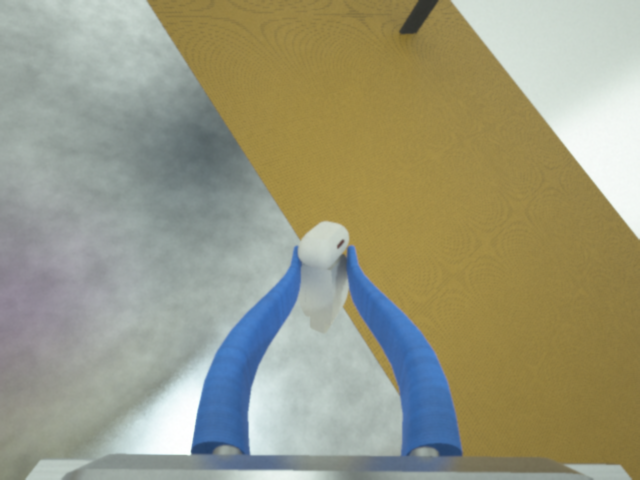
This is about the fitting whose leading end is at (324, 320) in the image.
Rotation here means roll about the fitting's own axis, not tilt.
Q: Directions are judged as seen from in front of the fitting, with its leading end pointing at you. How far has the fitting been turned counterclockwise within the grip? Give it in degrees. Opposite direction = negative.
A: 27

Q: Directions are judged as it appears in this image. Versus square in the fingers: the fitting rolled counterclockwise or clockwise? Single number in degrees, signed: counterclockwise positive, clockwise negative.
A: -27
